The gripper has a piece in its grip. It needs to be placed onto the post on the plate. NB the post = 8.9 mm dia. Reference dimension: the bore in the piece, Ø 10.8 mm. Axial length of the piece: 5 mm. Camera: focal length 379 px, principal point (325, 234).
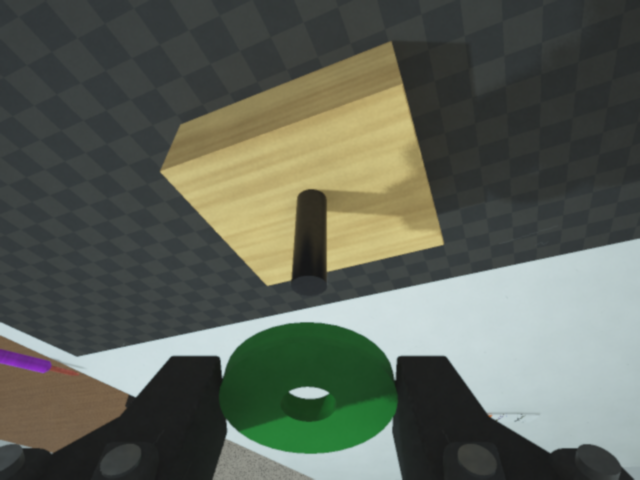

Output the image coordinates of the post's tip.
(309, 286)
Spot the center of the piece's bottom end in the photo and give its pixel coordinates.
(309, 382)
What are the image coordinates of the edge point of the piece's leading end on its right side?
(392, 384)
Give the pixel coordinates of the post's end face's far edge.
(308, 295)
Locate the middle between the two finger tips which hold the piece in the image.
(309, 396)
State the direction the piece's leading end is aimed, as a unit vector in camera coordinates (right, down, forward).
[0.00, -0.52, 0.85]
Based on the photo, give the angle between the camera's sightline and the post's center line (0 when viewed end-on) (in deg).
57
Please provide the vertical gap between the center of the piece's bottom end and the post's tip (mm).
23
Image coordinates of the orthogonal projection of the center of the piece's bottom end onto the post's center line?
(306, 382)
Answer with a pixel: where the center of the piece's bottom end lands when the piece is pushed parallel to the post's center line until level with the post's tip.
(312, 285)
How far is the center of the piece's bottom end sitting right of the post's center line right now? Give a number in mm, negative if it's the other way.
1
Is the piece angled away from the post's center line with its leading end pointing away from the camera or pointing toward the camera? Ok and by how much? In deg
18° away
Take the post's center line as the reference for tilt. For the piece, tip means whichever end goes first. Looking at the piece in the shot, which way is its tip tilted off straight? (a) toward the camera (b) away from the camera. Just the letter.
b
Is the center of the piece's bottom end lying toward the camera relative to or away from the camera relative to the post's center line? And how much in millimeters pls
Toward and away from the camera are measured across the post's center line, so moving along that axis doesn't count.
1 mm toward
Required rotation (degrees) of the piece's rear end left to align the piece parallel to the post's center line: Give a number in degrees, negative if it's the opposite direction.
-1
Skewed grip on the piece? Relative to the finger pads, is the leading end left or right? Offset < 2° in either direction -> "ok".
ok
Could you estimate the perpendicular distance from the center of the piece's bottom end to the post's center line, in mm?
1
